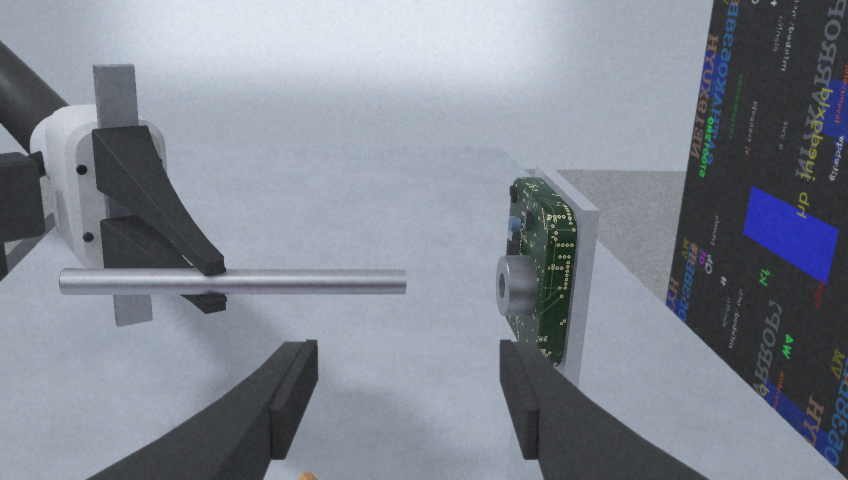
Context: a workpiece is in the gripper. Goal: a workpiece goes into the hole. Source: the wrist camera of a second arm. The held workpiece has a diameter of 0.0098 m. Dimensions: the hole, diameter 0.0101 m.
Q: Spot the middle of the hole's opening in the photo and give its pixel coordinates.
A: (501, 285)

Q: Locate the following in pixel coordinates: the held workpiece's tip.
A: (405, 281)

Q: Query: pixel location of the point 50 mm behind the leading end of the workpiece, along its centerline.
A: (274, 281)

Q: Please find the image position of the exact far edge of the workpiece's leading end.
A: (403, 281)

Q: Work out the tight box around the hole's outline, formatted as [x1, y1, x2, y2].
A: [499, 272, 504, 298]

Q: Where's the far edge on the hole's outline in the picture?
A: (499, 285)

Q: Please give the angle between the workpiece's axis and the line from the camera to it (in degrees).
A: 84°

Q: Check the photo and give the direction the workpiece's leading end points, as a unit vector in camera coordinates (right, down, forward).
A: [0.99, 0.01, 0.12]

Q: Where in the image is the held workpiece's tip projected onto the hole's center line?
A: (406, 285)

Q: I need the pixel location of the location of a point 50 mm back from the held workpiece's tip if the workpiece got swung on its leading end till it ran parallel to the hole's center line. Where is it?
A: (274, 281)

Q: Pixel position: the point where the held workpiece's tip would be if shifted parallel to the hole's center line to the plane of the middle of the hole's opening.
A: (499, 281)
